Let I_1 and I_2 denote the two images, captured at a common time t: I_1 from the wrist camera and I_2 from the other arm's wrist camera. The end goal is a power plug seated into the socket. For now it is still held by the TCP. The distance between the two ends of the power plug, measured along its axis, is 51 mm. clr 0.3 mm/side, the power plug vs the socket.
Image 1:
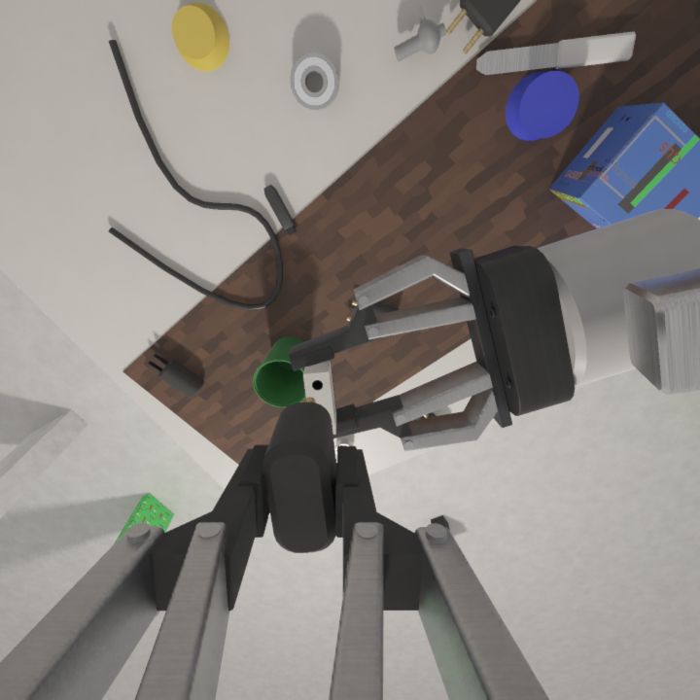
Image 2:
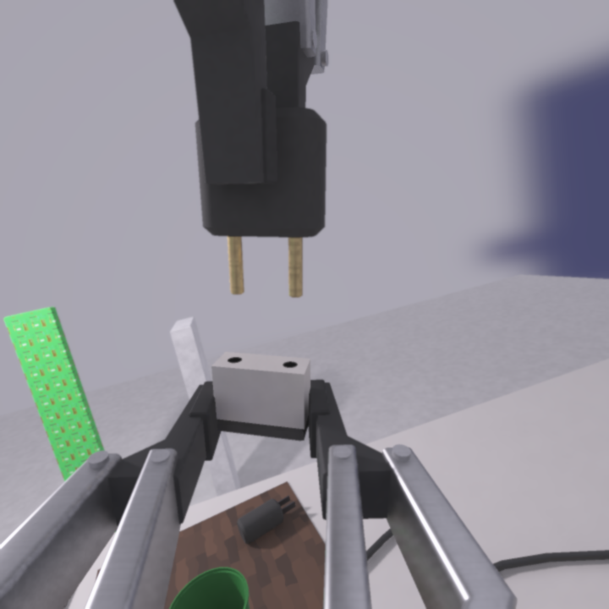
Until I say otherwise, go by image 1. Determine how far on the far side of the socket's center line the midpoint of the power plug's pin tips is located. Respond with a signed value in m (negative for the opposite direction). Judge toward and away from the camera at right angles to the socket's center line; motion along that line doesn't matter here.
-0.0014
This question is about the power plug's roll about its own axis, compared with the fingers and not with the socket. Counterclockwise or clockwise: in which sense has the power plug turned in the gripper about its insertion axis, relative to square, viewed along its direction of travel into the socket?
Counterclockwise
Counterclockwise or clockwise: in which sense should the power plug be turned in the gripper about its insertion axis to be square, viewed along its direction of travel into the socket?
Clockwise
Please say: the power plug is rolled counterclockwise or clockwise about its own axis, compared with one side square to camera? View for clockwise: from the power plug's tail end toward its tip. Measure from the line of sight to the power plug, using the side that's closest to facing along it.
Counterclockwise
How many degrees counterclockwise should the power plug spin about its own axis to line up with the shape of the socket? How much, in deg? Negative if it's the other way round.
0
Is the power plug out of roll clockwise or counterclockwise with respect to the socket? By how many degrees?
0°
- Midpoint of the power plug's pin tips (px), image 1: [313, 423]
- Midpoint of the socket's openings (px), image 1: [319, 404]
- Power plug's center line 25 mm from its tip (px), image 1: [307, 456]
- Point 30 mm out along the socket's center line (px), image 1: [315, 436]
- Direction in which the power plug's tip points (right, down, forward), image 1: [-0.01, -0.26, 0.96]
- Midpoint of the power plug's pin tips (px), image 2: [266, 295]
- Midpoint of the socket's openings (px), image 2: [262, 362]
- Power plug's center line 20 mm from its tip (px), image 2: [264, 230]
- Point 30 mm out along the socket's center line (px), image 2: [258, 272]
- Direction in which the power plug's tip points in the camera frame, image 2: [0.00, 0.96, 0.28]
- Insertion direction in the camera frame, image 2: [0.00, 0.96, 0.28]
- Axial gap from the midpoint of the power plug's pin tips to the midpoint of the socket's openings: 0.0227 m
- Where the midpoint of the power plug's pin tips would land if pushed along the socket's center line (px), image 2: [268, 361]
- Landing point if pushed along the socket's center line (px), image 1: [316, 401]
